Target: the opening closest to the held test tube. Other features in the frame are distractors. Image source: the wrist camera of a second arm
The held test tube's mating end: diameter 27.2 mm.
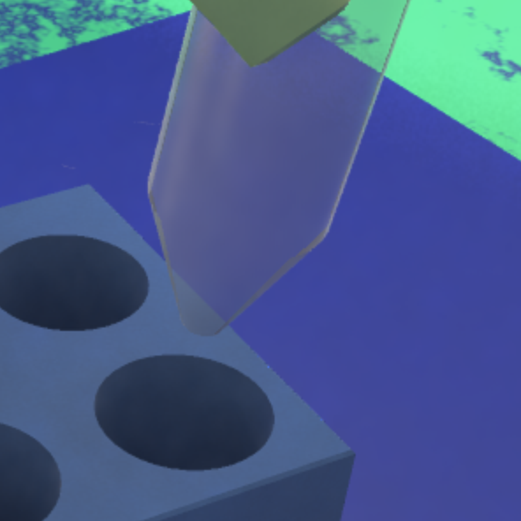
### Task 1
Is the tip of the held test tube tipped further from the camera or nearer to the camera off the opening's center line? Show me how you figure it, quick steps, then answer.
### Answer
Tip at (202, 321)
30 mm back along its center line: (248, 169)
If it were straight, that would be at (225, 157)
The difference has a component of 8.3 px nearer to the camera
At about 3.69 px/mm, that's 8.3 / 3.69 = 2.2 mm
Its upper end leans asin(2.2 / 30) = 4° that way, so its tip points further from the camera
Answer: Further
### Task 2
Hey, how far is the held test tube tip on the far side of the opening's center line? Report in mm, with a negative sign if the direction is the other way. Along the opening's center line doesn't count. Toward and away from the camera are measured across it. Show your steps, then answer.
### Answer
Tip at (202, 321), opening at (183, 410)
Gap along the axis ≈ 20.1 mm
Pushed straight in, it lands at (188, 418)
Its miss has a component of 7.2 px nearer to the camera
Scale that way ≈ 3.89 px/mm
Offset = 7.2 / 3.89 = 1.9 mm
Answer: -1.9
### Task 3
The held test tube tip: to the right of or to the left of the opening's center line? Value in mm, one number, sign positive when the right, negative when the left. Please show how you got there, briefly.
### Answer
Tip at (202, 321), opening at (183, 410)
Gap along the axis ≈ 20.1 mm
Pushed straight in, it lands at (188, 418)
Its miss has a component of 6.0 px to the right
Scale that way ≈ 6.14 px/mm
Offset = 6.0 / 6.14 = 1.0 mm
Answer: 1.0
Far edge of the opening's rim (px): (191, 355)
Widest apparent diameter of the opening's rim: 181 px
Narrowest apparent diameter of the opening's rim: 114 px
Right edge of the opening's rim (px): (274, 422)
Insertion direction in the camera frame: [0.01, 0.75, 0.66]
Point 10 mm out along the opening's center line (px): (190, 363)
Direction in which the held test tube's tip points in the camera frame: [-0.09, 0.68, 0.73]
